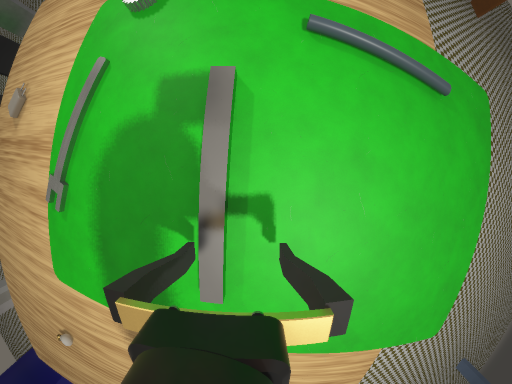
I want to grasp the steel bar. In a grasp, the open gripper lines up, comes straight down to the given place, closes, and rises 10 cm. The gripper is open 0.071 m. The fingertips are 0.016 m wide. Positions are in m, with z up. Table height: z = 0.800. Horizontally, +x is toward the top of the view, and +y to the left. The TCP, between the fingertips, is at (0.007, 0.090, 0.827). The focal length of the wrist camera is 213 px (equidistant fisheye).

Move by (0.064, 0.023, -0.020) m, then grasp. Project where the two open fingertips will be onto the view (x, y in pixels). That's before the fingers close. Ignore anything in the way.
(174, 175) and (252, 174)

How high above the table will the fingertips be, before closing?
0.007 m

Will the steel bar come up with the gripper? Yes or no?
Yes
